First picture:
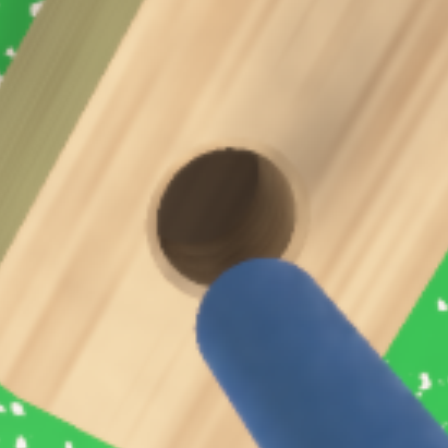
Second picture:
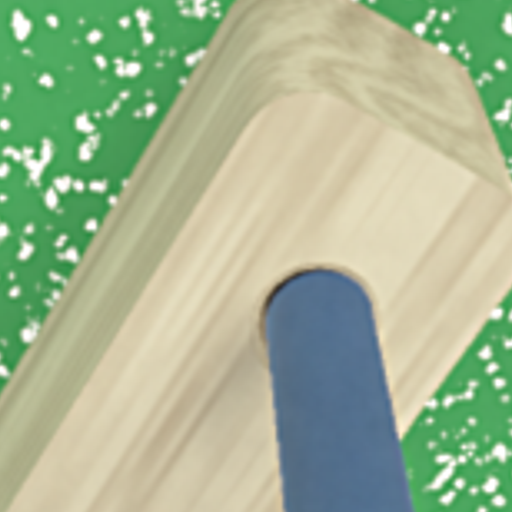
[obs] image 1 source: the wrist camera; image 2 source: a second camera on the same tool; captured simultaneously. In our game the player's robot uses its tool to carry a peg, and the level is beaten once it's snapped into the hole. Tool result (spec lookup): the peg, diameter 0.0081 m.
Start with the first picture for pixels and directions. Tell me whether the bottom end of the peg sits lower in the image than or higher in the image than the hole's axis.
Lower
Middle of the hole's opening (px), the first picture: (228, 221)
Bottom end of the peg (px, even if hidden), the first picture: (259, 322)
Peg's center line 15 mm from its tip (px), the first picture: (303, 381)
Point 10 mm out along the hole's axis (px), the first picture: (253, 252)
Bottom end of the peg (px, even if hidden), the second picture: (319, 319)
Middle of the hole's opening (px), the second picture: (314, 324)
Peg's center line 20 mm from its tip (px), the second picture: (334, 424)
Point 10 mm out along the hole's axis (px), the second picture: (321, 371)
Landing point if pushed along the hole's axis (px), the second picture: (312, 274)
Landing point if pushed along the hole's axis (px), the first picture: (234, 287)
